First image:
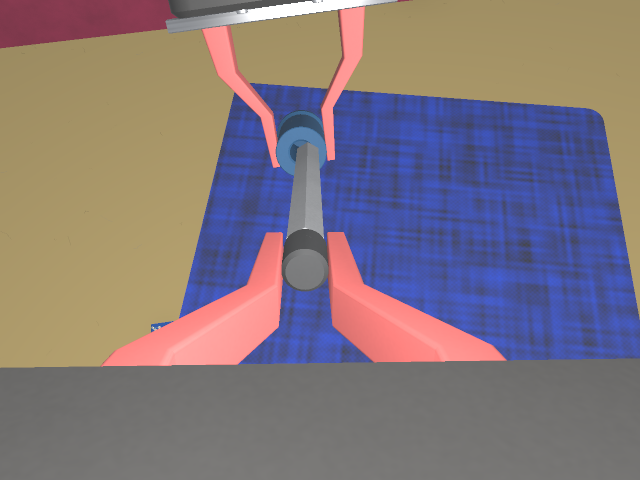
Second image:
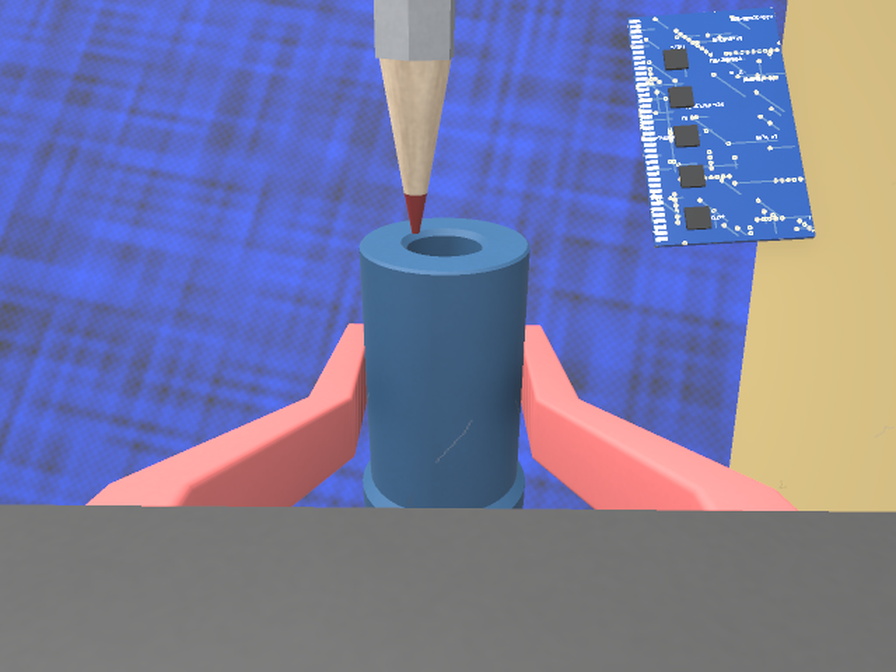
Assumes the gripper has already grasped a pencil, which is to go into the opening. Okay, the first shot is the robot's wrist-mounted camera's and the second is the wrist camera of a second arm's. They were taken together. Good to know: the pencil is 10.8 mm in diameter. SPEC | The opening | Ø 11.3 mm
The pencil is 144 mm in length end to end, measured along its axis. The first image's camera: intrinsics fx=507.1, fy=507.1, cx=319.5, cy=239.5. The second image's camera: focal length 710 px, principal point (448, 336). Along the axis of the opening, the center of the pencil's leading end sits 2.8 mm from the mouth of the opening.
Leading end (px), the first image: (308, 143)
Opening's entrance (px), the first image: (301, 152)
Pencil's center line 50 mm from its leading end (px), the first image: (307, 169)
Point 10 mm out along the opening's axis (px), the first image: (301, 157)
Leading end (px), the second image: (415, 232)
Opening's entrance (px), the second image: (444, 241)
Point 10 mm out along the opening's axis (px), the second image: (444, 174)
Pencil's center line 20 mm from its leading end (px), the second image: (415, 84)
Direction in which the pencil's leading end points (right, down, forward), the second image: [-0.02, 0.90, 0.44]
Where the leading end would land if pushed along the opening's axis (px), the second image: (416, 251)
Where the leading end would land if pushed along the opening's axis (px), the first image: (308, 142)
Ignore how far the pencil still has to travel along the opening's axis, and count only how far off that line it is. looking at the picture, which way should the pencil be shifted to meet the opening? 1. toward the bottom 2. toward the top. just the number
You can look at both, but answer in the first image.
1
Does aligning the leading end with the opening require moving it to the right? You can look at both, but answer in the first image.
No
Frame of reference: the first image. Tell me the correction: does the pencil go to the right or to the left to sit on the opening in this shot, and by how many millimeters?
To the left, 3.5 millimeters
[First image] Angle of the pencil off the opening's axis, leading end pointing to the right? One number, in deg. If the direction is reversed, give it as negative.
1
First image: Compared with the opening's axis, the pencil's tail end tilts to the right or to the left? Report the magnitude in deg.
Left, 1 degree
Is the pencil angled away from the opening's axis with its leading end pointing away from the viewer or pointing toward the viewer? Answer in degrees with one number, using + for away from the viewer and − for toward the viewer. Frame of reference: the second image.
0
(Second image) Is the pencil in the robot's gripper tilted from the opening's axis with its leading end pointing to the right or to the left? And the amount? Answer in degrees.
Left, 1 degree
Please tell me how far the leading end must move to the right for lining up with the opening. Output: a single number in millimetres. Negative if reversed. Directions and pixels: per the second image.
4.2
